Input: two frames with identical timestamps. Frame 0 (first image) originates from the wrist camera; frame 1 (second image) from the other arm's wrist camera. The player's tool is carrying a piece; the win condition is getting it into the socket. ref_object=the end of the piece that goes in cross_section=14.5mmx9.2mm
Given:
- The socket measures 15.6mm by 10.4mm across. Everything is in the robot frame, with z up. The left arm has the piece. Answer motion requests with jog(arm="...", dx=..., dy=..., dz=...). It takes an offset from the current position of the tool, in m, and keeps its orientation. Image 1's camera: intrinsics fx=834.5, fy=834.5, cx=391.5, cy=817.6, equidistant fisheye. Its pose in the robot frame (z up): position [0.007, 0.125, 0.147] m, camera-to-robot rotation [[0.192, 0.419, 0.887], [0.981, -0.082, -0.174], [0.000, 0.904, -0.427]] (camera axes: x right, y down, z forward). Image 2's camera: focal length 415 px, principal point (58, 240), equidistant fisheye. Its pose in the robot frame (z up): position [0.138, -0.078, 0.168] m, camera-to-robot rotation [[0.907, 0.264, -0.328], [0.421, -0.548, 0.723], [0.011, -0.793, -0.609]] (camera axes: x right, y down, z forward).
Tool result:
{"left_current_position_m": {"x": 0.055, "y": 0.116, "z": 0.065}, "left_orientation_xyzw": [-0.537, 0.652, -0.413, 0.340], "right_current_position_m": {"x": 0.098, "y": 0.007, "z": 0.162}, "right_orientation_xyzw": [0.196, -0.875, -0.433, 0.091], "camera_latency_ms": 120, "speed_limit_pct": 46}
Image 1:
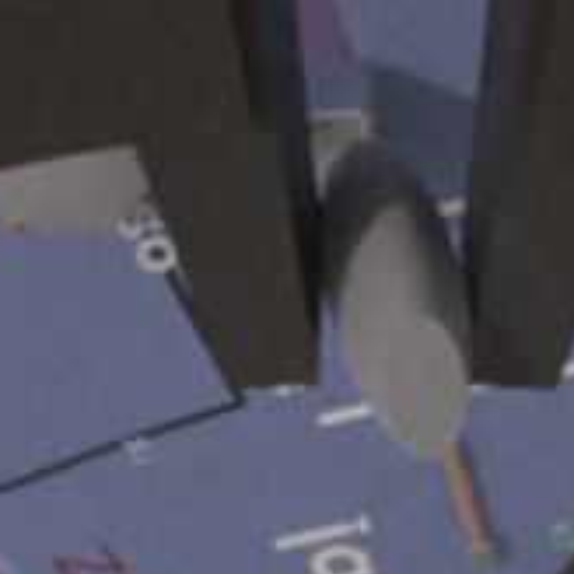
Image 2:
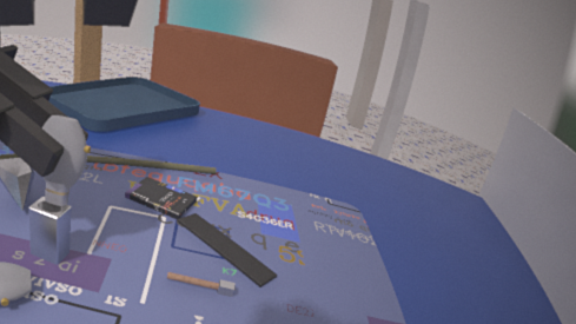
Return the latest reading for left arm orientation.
[-0.537, 0.652, -0.413, 0.340]
